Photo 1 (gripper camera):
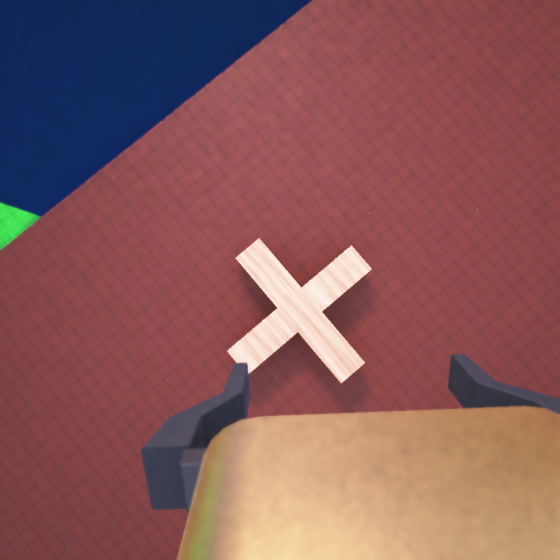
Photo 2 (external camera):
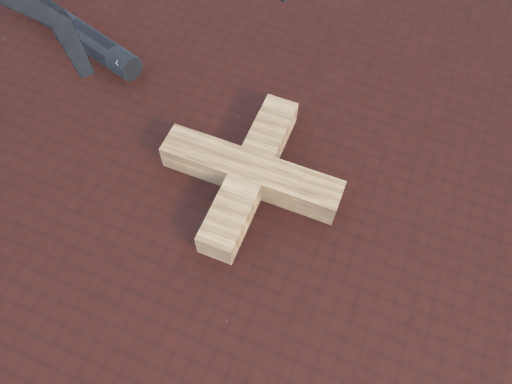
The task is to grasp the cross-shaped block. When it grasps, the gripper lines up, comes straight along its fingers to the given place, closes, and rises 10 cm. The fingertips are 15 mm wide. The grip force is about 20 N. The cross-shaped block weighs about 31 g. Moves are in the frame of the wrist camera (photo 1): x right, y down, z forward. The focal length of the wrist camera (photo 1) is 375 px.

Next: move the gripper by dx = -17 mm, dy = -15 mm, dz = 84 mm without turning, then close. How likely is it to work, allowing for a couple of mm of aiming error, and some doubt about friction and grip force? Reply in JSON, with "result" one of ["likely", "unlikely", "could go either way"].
{"result": "likely"}

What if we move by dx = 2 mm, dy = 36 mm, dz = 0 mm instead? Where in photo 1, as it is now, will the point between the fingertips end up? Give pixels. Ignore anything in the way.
(352, 466)
